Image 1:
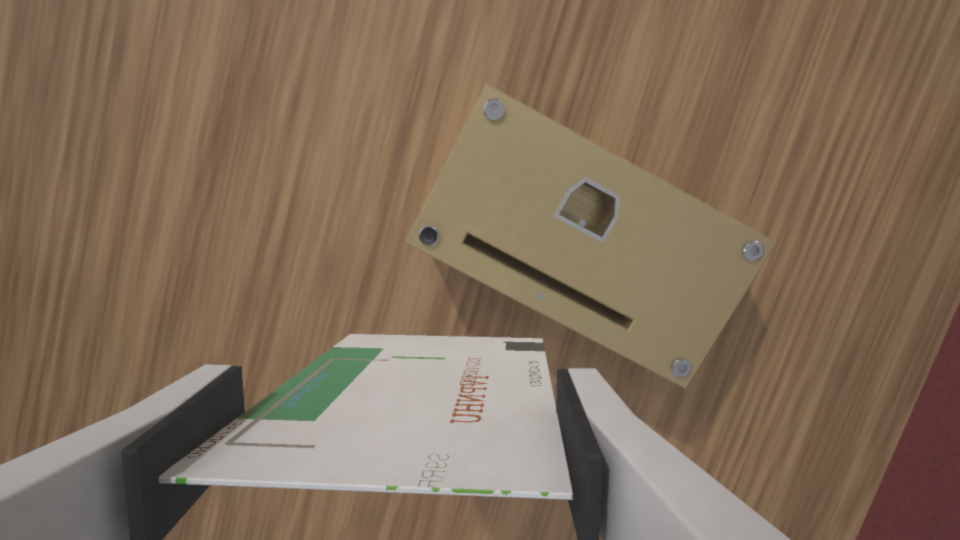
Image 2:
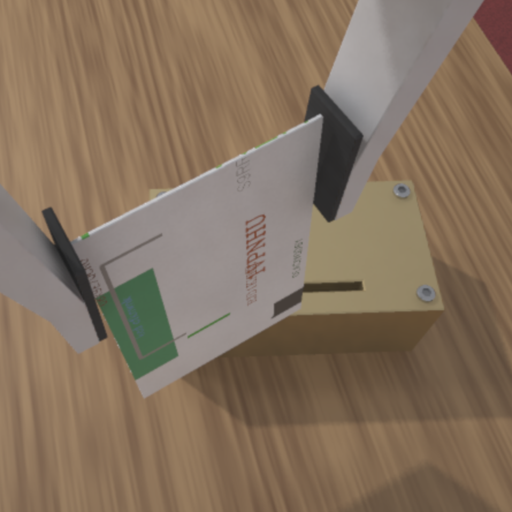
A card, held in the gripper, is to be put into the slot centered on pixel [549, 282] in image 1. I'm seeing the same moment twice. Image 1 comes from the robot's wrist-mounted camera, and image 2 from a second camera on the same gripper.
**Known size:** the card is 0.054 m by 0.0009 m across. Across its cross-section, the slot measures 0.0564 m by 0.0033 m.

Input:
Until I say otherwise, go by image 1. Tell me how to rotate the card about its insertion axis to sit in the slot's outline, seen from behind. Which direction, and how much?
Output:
Clockwise, 27 degrees
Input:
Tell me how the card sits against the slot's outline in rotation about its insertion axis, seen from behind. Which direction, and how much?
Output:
Counterclockwise, 27 degrees
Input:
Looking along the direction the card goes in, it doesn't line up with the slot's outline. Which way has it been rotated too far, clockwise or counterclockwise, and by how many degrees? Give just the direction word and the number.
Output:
counterclockwise 27
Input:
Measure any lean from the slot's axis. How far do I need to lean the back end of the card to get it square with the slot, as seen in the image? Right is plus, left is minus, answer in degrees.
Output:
3°
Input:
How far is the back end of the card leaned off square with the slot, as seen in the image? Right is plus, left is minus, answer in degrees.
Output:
-3°
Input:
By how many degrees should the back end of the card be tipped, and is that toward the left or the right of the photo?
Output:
3°, toward the right.
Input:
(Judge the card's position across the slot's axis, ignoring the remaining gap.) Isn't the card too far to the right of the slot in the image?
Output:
No
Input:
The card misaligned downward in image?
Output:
Yes
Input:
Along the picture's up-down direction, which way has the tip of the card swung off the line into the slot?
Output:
Downward
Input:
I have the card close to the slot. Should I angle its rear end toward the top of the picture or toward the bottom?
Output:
Bottom
